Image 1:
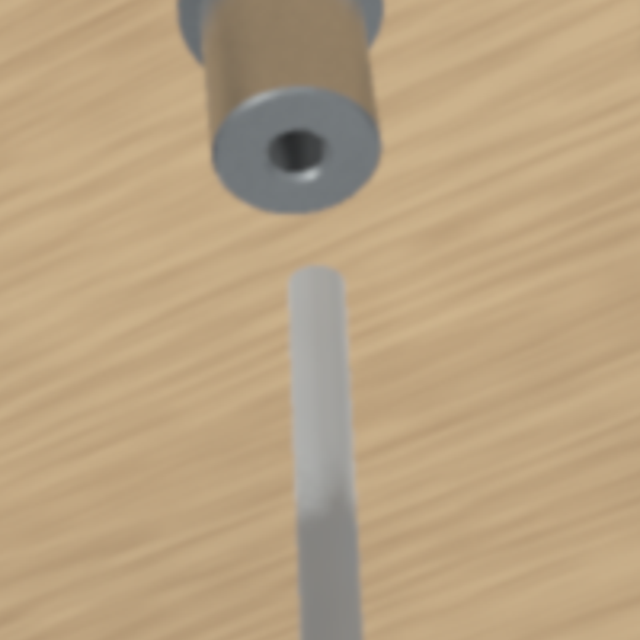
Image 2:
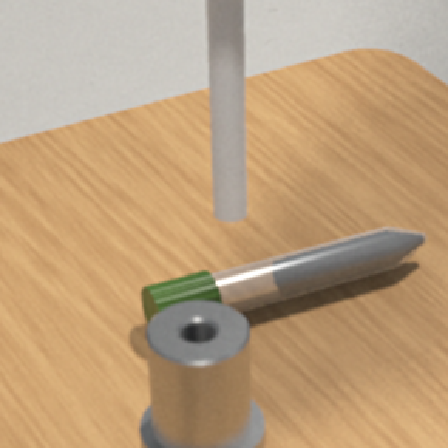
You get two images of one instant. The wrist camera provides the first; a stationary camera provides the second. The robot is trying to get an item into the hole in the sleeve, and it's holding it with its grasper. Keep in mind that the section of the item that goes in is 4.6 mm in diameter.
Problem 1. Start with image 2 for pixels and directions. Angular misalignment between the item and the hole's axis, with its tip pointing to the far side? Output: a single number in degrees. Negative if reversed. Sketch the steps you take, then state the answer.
Tip at (230, 213)
30 mm back along its center line: (225, 2)
If it were straight, that would be at (225, 7)
The difference has a component of 5.7 px to the far side
At about 3.65 px/mm, that's 5.7 / 3.65 = 1.6 mm
Its back end leans asin(1.6 / 30) = 3° that way, so its tip points to the near side
So: -3
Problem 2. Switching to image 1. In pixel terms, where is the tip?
(316, 285)
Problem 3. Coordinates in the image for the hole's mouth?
(297, 156)
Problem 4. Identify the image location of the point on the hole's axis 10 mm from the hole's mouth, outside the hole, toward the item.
(306, 239)
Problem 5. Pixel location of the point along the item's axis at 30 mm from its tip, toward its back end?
(329, 588)
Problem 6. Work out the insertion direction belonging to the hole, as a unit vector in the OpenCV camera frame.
[-0.11, -0.84, 0.53]
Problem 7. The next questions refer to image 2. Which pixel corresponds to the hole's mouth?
(198, 330)
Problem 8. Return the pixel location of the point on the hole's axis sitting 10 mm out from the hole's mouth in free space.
(195, 274)
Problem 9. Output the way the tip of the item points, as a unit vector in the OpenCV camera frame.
[-0.07, 0.79, 0.60]
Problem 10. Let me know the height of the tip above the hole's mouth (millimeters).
20.0 mm
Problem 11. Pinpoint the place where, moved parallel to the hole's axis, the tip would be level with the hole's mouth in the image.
(233, 329)
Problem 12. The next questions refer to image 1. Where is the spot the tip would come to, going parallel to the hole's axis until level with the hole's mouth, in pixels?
(296, 112)
